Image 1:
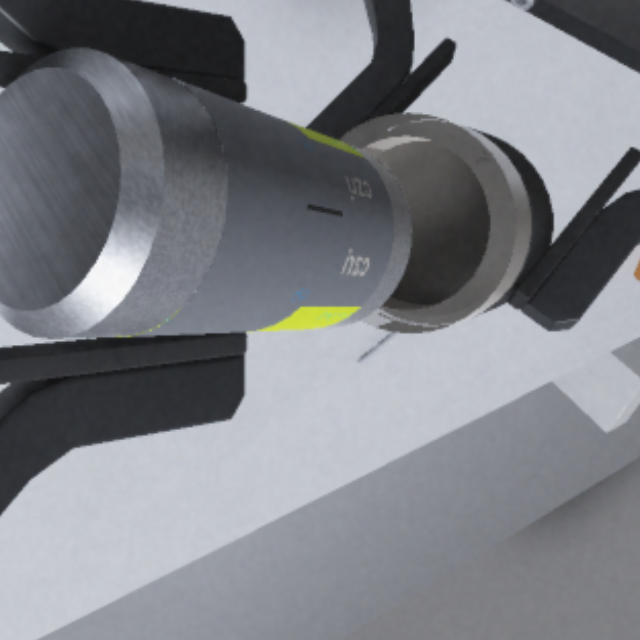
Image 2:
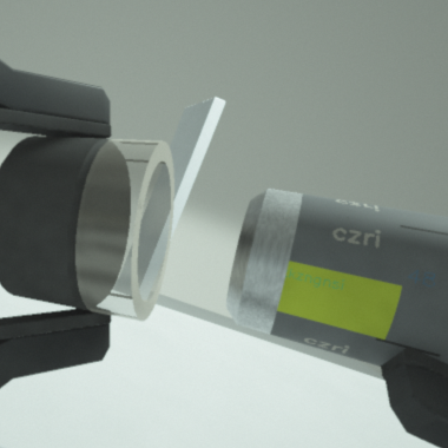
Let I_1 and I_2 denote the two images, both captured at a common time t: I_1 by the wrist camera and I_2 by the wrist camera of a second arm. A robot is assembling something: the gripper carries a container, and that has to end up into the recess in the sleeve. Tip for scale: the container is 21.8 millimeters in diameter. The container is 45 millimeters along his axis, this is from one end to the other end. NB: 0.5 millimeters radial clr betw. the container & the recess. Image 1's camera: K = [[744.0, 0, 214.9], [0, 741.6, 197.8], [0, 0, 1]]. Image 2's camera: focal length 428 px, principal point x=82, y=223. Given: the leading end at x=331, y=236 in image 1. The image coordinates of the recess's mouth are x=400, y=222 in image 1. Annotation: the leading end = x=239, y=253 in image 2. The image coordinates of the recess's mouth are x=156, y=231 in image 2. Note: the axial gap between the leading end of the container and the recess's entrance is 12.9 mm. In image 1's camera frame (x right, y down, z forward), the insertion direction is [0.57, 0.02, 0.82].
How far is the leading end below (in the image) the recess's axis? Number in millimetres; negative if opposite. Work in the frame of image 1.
+1.4
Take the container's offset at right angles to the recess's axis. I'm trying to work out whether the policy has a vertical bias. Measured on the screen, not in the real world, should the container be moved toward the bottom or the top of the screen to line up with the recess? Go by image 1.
Top
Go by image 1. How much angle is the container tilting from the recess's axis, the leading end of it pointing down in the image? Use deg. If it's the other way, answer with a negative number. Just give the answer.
+6
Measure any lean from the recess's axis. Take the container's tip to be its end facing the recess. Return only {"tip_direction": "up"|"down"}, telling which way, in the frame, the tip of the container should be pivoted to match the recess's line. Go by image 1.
{"tip_direction": "up"}
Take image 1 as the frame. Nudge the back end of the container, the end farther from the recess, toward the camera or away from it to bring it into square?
Toward the camera
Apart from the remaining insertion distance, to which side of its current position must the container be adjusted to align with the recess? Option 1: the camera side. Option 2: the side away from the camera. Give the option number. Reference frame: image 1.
1
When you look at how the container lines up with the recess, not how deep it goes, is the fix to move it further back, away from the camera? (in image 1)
No
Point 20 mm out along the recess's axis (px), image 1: x=333, y=224
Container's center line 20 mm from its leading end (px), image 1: x=234, y=220
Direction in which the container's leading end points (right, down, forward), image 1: [0.60, 0.12, 0.79]
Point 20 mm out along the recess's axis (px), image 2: x=292, y=248
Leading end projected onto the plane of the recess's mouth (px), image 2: x=159, y=243
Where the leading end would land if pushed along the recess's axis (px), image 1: x=374, y=233
